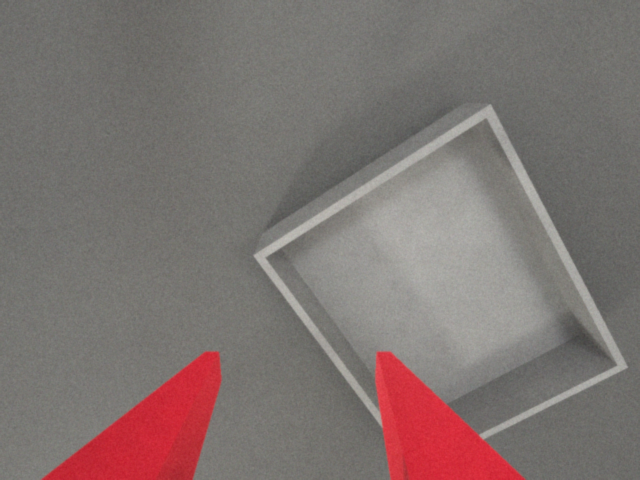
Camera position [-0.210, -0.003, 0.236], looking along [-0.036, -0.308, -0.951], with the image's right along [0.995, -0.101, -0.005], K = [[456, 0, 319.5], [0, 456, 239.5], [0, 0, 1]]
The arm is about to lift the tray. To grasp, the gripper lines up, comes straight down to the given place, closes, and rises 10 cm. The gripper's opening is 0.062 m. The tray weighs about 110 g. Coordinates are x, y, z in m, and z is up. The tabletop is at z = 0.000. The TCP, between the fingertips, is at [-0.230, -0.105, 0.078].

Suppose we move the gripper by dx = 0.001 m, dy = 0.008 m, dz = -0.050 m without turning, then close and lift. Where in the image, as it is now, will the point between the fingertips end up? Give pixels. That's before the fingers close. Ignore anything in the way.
[302, 293]

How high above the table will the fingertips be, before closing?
0.028 m

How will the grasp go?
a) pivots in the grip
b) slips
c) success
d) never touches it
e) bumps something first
c

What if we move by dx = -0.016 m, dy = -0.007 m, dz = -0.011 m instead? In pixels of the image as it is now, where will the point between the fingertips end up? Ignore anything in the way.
[264, 368]

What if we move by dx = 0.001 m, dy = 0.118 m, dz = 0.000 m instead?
[256, 46]

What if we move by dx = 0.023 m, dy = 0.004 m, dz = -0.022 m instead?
[351, 323]

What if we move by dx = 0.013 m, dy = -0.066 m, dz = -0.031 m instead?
[340, 440]

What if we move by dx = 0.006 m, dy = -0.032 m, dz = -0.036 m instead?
[321, 377]

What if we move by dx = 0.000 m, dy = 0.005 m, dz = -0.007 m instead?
[297, 345]
